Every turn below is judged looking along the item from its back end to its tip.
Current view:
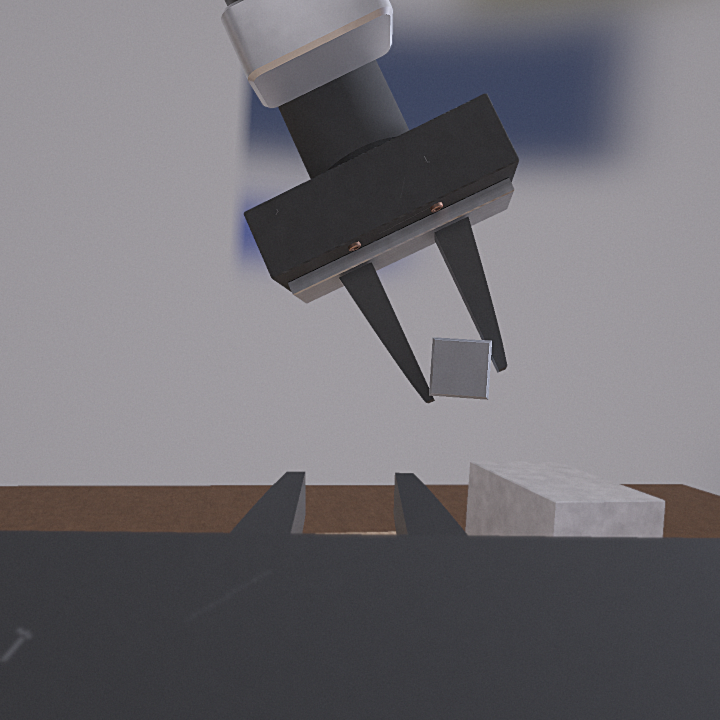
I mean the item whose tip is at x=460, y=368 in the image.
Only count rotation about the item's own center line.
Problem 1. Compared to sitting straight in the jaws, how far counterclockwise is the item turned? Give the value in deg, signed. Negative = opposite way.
28

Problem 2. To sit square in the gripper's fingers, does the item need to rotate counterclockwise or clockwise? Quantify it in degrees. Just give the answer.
28 degrees clockwise
